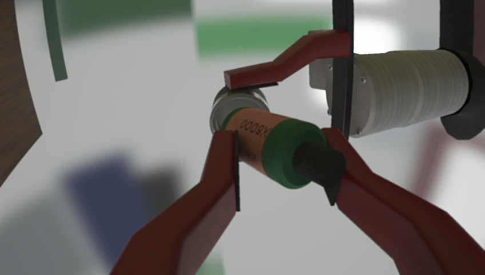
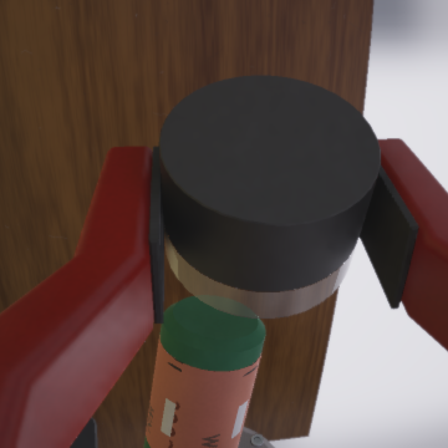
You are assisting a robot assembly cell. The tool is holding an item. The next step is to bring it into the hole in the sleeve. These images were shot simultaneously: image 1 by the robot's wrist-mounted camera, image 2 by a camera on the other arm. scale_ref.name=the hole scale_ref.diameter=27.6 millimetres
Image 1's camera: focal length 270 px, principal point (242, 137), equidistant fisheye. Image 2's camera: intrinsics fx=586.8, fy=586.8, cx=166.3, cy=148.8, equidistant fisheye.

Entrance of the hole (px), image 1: (240, 123)
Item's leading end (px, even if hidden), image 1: (241, 131)
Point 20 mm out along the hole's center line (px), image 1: (241, 140)
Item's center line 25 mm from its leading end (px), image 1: (273, 144)
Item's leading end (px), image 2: (215, 315)
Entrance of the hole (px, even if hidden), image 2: (259, 239)
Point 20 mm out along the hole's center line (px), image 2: (251, 300)
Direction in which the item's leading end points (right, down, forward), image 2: [0.12, -0.96, -0.25]
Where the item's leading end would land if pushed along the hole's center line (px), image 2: (219, 243)
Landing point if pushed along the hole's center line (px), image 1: (240, 111)
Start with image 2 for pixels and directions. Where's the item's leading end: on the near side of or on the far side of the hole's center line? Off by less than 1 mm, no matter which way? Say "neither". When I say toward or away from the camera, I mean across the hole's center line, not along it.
Near side
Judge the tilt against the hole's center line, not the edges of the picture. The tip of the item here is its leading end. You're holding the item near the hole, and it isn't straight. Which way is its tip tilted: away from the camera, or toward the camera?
away
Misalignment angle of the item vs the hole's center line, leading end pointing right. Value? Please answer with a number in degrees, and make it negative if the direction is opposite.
5
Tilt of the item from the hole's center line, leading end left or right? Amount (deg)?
5 degrees right
